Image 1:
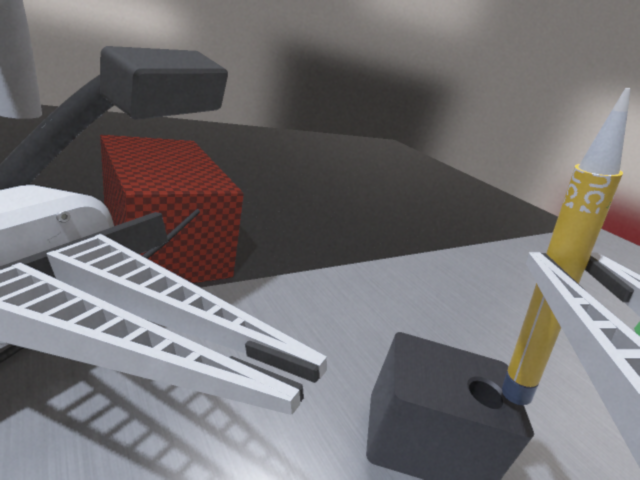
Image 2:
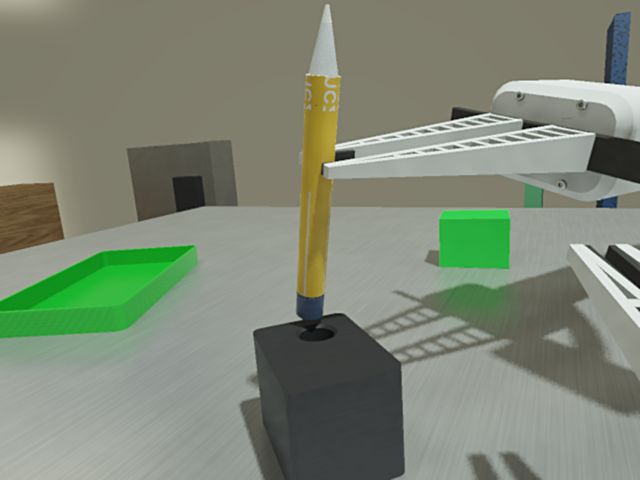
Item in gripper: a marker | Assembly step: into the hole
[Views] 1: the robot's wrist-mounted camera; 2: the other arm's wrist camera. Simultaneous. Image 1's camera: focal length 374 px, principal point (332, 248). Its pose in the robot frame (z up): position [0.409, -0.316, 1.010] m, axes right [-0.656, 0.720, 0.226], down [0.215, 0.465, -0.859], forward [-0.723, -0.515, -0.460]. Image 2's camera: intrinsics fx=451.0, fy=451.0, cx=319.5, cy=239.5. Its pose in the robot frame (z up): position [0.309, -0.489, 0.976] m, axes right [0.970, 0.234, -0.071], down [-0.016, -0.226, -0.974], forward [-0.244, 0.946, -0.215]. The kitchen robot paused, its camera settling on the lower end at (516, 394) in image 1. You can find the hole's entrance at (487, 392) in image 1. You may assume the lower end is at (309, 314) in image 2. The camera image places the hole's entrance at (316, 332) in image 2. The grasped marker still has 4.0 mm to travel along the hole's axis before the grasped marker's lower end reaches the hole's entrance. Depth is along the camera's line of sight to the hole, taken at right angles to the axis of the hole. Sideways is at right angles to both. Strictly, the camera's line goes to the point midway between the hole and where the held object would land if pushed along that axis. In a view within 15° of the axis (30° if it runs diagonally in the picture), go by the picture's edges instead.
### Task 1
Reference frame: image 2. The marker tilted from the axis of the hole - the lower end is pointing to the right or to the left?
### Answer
left
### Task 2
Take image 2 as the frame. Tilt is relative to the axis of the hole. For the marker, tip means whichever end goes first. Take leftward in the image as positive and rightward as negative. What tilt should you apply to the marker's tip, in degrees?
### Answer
-7°
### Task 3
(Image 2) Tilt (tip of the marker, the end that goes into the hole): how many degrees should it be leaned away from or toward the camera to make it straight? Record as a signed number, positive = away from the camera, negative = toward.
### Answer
-11°
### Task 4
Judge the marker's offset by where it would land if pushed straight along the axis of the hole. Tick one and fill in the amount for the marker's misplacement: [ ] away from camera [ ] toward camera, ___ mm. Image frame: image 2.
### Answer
Away from camera, 10.6 mm
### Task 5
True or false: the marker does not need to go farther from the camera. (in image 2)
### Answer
True
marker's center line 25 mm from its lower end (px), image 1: (532, 351)
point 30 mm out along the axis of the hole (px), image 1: (518, 340)
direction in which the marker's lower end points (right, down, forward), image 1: [0.00, 0.87, 0.49]
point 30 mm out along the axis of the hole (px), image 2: (311, 262)
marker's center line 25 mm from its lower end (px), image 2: (312, 262)
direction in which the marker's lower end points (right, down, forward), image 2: [-0.06, 0.92, 0.39]
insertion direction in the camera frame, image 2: [0.07, 0.97, 0.22]
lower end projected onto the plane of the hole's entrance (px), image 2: (310, 322)
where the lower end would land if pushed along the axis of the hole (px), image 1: (512, 400)
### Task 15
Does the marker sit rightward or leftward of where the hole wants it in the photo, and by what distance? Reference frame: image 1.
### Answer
Rightward, 9.5 mm
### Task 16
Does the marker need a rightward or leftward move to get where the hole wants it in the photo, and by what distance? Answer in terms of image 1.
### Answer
Leftward, 9.5 mm
